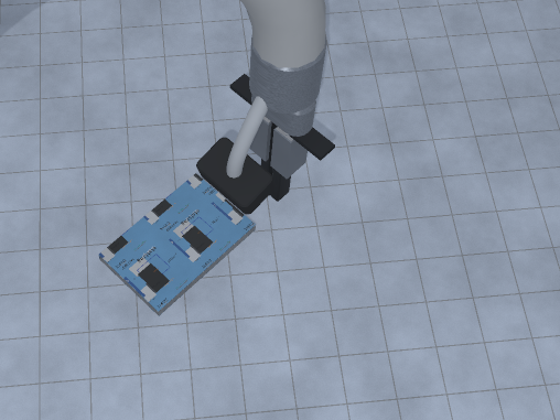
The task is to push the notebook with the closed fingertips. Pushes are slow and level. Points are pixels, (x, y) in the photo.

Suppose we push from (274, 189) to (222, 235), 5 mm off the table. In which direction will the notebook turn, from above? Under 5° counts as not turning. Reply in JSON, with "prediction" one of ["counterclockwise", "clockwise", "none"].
{"prediction": "clockwise"}
